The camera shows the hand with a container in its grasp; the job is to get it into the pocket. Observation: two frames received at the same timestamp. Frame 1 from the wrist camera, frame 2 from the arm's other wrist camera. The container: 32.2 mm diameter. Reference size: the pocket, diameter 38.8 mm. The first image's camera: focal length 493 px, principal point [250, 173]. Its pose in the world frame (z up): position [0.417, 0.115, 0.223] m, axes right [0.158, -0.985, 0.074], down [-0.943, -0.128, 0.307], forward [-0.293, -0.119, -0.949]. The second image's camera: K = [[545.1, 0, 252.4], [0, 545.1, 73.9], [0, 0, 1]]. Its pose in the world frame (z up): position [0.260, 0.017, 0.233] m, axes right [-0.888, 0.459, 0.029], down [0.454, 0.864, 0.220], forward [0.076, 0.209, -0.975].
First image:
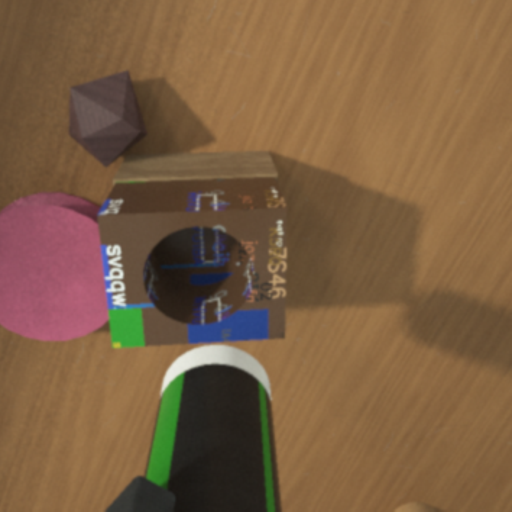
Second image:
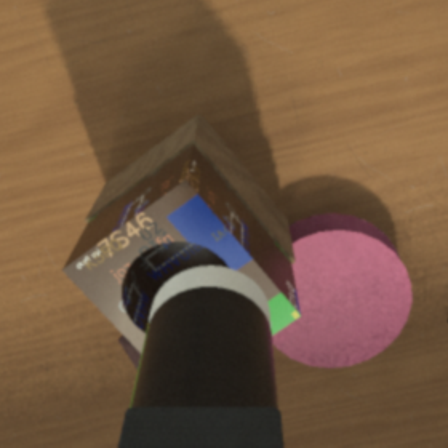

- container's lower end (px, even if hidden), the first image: [216, 387]
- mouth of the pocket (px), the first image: [199, 277]
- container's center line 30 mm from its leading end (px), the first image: [212, 472]
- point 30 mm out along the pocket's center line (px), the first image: [196, 329]
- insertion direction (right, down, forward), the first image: [-0.07, -0.31, 0.95]
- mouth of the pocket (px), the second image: [179, 293]
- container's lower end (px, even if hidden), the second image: [211, 312]
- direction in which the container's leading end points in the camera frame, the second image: [-0.03, -0.28, 0.96]
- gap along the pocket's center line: 3.17 cm
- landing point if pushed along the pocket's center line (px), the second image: [215, 250]
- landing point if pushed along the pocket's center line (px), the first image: [215, 324]
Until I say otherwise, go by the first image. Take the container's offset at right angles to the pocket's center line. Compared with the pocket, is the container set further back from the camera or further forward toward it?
Further back
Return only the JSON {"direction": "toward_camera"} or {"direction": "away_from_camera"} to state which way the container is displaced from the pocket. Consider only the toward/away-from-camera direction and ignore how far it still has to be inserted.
{"direction": "away_from_camera"}
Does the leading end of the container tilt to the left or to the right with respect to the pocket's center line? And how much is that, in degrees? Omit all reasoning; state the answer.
right, 2.7°
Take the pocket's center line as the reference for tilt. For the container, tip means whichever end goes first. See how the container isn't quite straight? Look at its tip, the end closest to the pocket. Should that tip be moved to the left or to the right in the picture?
Left
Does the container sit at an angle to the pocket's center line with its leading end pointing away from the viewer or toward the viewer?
away
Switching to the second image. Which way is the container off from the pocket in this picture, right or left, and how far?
Right, 10.2 mm
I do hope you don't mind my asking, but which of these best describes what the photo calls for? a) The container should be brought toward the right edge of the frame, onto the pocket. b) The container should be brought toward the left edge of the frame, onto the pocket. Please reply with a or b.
b
